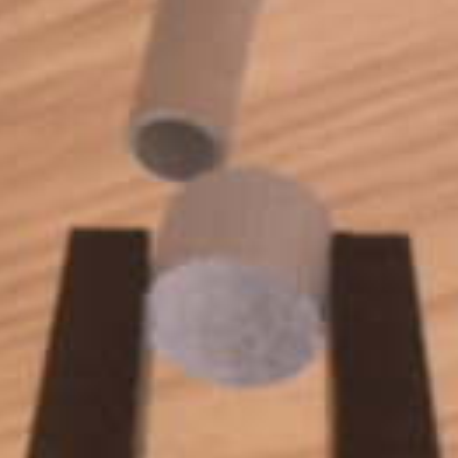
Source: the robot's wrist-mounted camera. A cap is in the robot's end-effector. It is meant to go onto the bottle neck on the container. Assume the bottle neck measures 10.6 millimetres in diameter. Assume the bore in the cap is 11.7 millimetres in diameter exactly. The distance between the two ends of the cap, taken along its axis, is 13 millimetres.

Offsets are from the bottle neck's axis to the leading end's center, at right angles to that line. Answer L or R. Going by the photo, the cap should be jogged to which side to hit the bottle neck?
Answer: L

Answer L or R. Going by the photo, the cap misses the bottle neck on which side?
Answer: R

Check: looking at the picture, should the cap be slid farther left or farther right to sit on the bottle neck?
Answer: Farther left

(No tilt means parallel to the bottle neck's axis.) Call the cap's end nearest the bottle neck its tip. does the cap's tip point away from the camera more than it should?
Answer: yes

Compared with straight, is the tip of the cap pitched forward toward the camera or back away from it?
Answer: The tip is pitched back away from the camera.
